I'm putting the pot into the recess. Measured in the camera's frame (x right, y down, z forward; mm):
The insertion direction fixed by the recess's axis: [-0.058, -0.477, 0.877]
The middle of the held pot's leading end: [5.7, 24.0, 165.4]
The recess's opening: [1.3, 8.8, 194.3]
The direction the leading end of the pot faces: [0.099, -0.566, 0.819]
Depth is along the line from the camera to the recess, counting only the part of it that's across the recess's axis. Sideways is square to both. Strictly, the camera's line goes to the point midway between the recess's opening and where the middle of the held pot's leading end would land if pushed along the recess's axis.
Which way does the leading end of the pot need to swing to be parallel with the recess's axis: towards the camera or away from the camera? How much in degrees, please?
5° away
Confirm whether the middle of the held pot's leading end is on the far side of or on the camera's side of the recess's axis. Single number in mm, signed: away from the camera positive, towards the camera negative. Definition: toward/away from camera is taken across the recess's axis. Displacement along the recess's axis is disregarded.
-0.1
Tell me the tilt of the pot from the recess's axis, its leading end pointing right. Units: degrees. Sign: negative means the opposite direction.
10
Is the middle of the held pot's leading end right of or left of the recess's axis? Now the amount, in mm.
2.5 mm right
